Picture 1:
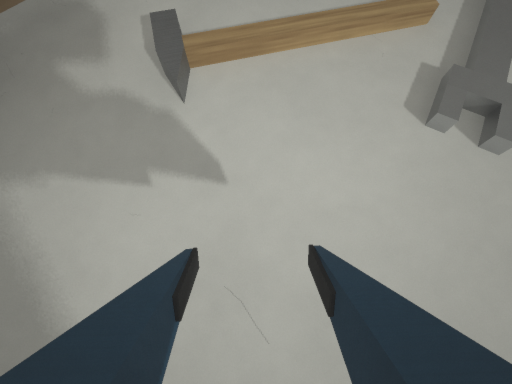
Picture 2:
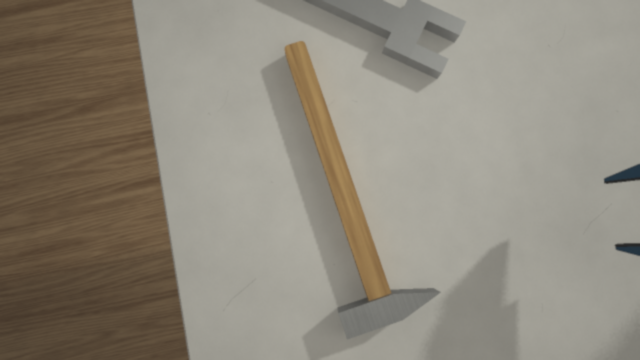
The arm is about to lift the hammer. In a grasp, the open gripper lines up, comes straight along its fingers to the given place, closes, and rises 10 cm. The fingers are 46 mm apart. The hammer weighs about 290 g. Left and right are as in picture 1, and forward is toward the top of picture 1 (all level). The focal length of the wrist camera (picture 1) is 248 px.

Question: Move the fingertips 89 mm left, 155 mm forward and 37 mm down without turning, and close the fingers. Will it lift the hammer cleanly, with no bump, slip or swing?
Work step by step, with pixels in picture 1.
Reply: Open fingertips: (114, 65) and (172, 64)
Their height above the table: 13 mm
Way in: a finger hits the hammer at (167, 67).
Answer: No
